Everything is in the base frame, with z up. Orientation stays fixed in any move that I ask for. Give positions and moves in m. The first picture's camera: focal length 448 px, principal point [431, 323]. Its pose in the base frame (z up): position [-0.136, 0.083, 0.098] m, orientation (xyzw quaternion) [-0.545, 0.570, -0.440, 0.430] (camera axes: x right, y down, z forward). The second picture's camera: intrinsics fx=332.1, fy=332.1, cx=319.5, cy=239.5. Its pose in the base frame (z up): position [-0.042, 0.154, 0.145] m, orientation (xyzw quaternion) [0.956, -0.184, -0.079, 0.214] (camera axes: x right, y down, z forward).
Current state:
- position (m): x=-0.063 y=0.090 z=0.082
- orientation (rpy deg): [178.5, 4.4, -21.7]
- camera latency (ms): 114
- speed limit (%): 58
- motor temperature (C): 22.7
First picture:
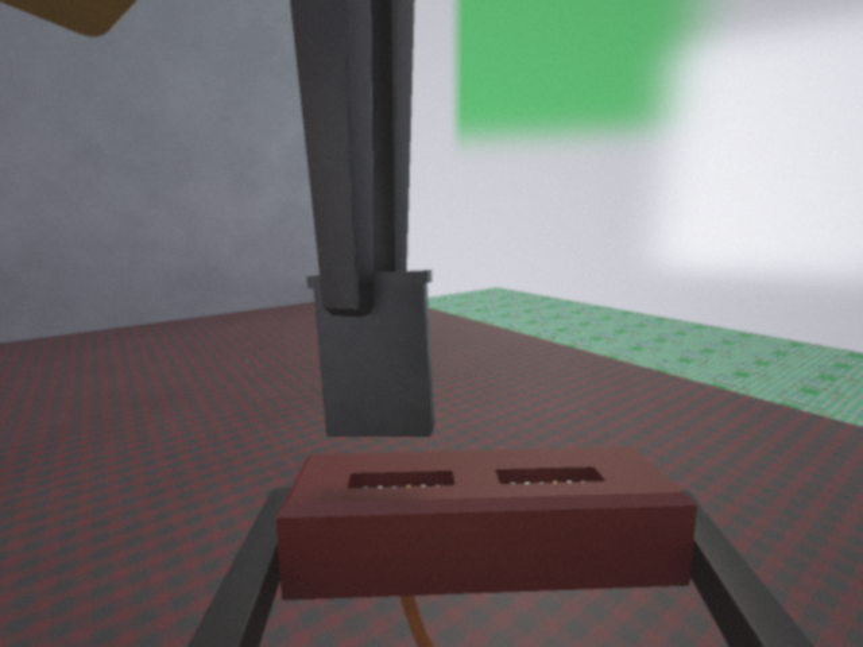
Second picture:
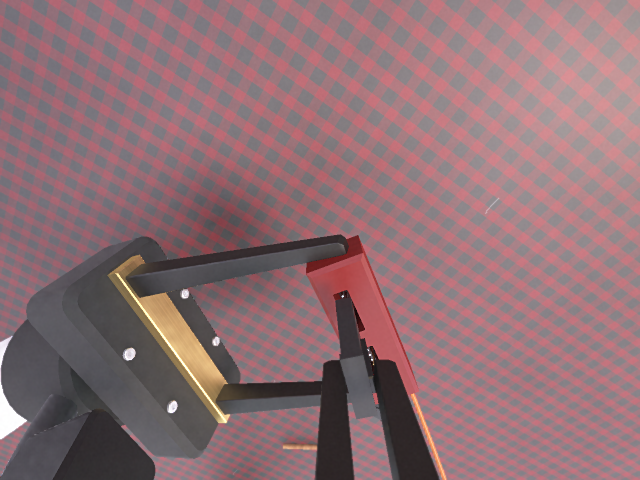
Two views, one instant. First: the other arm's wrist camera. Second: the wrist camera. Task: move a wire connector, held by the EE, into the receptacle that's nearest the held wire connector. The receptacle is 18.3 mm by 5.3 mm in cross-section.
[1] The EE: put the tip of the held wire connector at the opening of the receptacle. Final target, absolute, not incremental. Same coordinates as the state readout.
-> x=-0.064 y=0.087 z=0.073

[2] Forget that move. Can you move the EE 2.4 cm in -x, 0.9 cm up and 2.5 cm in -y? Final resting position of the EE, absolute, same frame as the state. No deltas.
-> x=-0.087 y=0.065 z=0.091
